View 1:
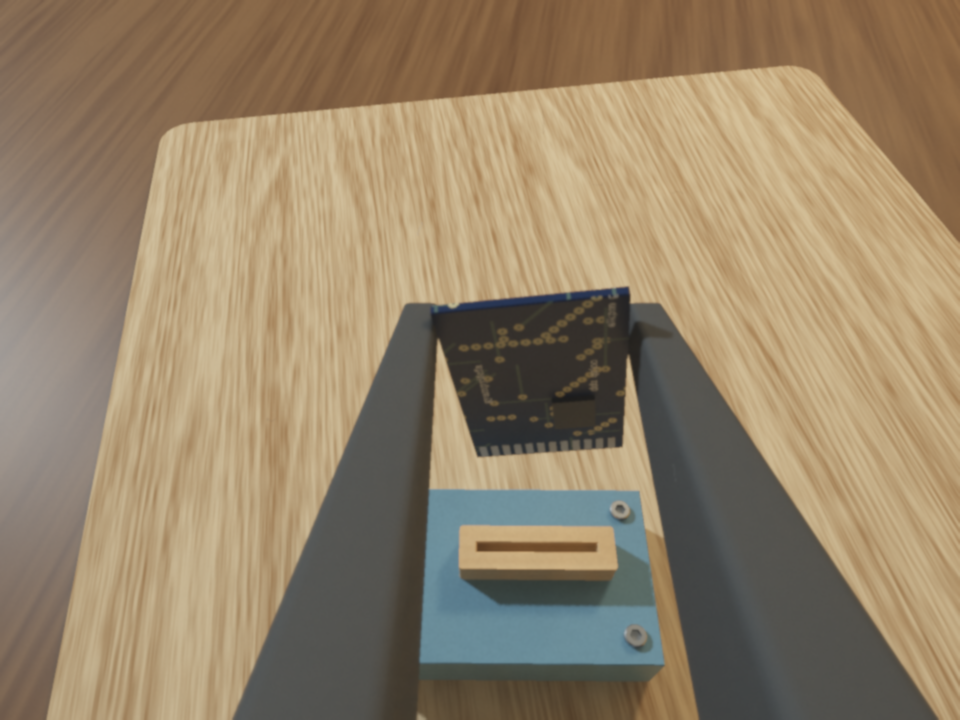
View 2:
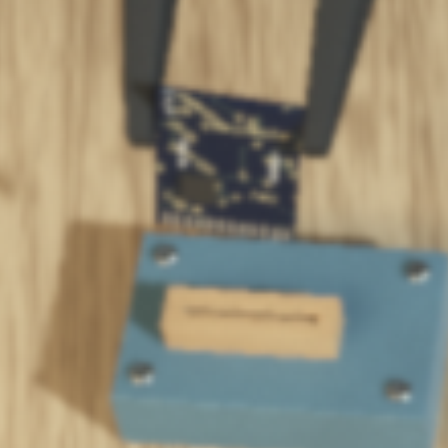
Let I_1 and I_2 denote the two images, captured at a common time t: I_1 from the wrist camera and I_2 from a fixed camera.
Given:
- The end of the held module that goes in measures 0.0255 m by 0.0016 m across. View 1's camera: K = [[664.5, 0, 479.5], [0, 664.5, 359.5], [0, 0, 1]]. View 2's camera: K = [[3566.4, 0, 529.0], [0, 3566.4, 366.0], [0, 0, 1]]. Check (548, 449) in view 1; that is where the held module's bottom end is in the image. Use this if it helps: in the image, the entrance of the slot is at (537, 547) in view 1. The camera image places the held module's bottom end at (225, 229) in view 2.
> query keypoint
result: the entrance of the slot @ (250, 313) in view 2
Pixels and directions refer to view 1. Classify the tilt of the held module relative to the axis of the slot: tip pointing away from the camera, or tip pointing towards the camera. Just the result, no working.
Away

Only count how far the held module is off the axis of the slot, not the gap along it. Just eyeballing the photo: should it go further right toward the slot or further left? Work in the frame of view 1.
It should go further right.

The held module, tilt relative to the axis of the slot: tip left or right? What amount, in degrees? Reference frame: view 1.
Right, 8°

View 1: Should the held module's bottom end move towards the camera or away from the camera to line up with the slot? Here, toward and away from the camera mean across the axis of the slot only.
Towards

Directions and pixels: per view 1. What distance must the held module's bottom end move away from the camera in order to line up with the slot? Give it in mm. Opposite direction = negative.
-4.7

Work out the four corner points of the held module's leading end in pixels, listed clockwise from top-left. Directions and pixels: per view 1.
(477, 450), (621, 439), (623, 448), (477, 458)

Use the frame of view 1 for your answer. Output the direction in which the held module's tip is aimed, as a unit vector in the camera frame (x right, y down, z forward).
[0.15, 0.58, 0.80]

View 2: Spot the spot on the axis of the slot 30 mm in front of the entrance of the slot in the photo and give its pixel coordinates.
(231, 222)

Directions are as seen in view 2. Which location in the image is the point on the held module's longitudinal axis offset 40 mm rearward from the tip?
(230, 99)

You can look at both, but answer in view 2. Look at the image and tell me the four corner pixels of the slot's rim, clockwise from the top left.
(184, 304), (318, 313), (317, 322), (182, 313)

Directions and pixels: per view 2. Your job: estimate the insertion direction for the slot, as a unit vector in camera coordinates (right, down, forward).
[0.05, 0.54, 0.84]

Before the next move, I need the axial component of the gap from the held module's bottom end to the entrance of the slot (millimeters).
34.6 mm

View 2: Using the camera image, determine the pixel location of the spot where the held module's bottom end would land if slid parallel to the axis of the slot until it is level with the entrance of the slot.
(247, 334)

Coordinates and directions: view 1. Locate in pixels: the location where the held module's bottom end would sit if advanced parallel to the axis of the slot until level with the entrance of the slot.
(535, 525)
